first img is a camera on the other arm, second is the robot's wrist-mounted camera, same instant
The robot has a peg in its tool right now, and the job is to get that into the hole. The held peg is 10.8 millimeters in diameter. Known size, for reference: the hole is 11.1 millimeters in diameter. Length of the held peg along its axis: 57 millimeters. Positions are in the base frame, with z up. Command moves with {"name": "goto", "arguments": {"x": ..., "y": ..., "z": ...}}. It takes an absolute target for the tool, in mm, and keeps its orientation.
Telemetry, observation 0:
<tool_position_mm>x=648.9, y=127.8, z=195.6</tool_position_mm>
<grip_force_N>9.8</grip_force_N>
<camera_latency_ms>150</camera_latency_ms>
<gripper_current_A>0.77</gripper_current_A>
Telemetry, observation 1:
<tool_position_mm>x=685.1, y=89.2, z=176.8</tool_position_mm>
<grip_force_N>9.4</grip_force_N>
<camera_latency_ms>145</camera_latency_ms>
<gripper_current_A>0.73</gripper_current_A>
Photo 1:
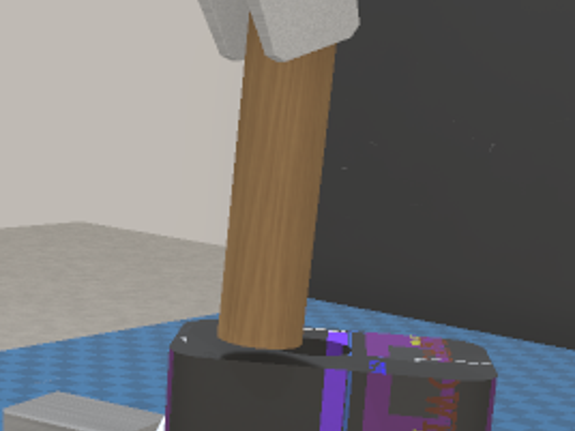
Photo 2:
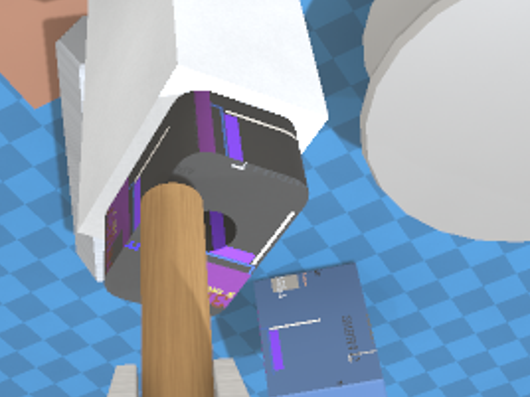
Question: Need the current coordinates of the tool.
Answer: x=685.1, y=89.2, z=176.8
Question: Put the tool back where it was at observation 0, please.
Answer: {"name": "goto", "arguments": {"x": 648.9, "y": 127.8, "z": 195.6}}
